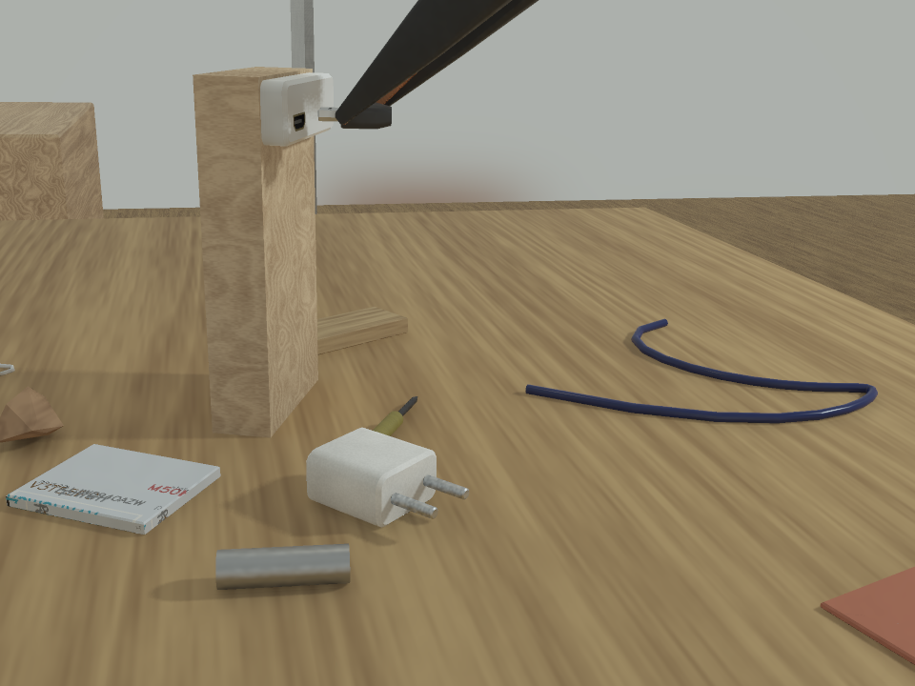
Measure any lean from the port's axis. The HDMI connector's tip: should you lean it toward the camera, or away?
away

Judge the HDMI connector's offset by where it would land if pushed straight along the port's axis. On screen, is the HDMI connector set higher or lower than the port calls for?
higher

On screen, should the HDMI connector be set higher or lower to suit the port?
lower
